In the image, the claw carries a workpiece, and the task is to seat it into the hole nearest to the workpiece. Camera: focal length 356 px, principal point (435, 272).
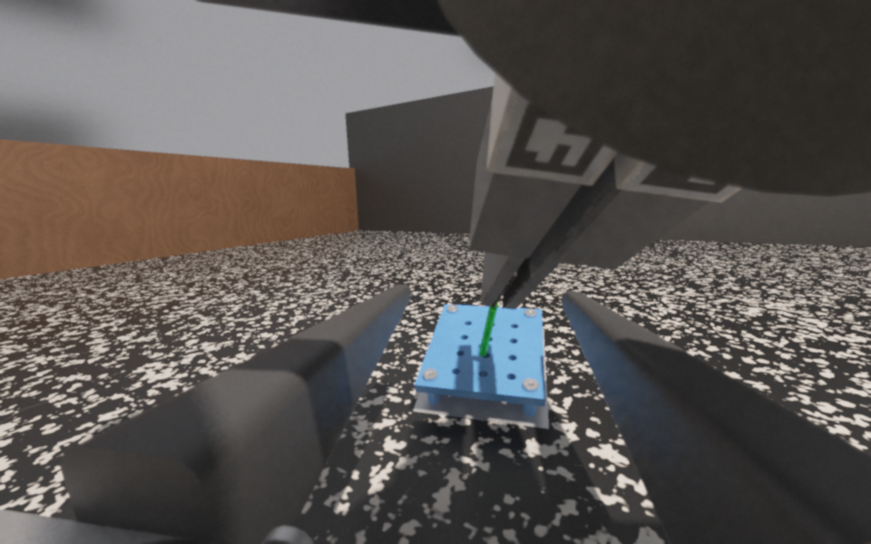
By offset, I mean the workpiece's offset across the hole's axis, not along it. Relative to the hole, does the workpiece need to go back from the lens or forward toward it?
Back from the lens, 3.0 mm.
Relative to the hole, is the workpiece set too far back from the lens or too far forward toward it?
Too far forward toward the lens, 3.0 mm.
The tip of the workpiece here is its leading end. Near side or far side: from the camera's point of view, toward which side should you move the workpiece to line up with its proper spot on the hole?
Far side
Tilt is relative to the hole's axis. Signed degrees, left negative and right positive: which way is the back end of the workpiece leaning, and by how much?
+12°
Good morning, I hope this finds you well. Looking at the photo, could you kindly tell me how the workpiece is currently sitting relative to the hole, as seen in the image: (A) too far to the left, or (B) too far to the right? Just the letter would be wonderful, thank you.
A
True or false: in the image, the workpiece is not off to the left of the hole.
False
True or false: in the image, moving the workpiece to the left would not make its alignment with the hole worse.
False
